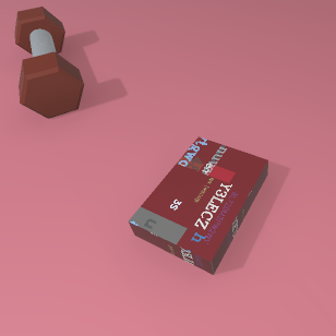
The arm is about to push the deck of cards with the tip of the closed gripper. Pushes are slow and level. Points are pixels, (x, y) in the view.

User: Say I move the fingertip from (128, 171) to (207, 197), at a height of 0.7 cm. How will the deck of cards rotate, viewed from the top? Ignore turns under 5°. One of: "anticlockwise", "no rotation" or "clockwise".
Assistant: no rotation

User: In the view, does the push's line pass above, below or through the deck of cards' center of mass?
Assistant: Through it

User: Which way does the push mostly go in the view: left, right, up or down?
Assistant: right
